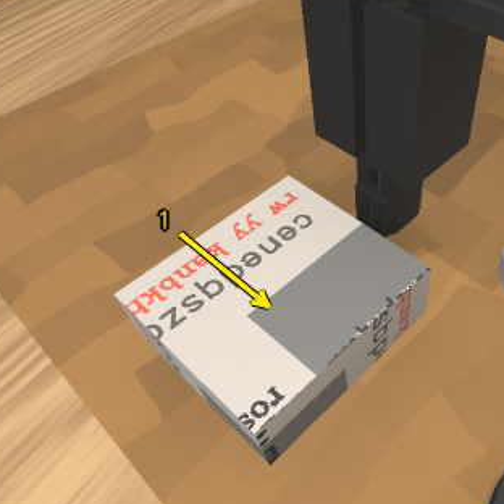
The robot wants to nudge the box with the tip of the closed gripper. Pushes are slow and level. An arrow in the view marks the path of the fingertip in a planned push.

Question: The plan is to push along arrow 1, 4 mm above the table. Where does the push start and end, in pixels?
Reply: From (181, 234) to (267, 305)

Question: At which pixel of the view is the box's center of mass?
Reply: (280, 304)

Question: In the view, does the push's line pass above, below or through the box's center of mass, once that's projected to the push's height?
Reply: Through it

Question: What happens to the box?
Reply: It slides along with almost no turn.
